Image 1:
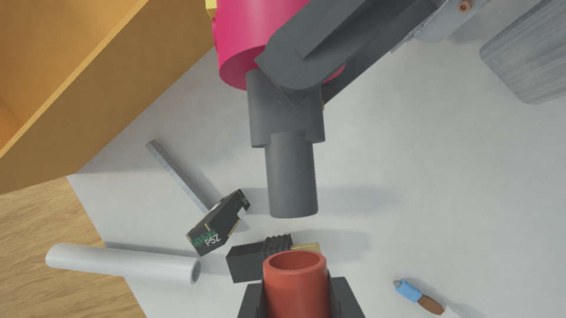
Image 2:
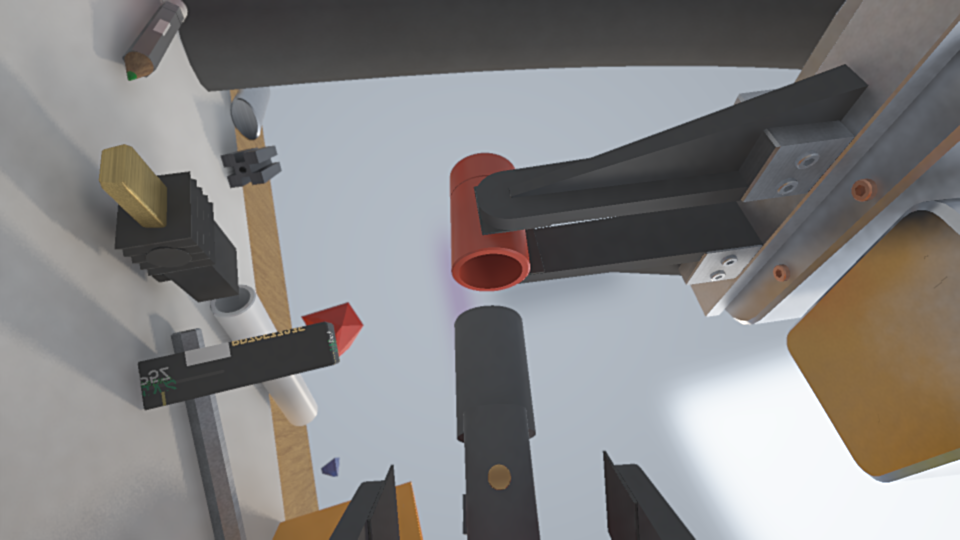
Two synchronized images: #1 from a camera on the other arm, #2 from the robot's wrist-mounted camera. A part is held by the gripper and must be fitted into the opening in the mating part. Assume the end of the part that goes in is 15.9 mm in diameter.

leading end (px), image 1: (294, 213)
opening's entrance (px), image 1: (294, 259)
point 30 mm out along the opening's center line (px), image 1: (286, 165)
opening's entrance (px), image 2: (490, 272)
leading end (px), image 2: (488, 320)
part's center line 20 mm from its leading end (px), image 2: (494, 407)
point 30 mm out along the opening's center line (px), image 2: (500, 388)
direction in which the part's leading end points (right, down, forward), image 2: [-0.05, -0.83, 0.55]
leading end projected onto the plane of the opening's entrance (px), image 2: (484, 270)
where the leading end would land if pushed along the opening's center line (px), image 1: (297, 257)
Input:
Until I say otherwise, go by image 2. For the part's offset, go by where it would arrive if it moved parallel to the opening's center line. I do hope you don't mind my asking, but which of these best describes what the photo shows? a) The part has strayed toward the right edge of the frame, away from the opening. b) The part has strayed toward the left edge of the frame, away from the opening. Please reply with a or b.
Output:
b
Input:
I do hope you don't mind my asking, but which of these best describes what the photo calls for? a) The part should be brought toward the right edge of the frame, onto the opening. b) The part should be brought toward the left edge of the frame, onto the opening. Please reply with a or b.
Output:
a
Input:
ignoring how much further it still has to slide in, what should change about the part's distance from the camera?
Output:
make it farther
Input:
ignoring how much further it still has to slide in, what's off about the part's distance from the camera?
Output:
it's too close
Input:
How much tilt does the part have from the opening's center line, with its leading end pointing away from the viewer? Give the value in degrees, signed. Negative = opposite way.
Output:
0
